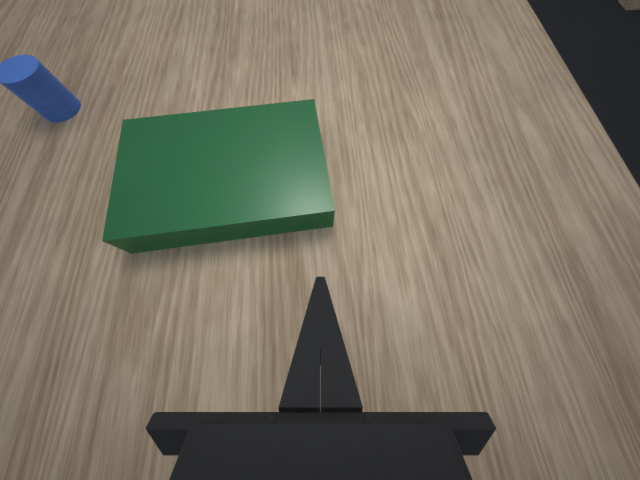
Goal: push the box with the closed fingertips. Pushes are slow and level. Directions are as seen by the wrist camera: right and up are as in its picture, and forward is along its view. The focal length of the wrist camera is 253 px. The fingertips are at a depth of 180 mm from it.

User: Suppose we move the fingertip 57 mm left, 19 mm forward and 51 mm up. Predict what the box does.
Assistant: It slides along with almost no turn.
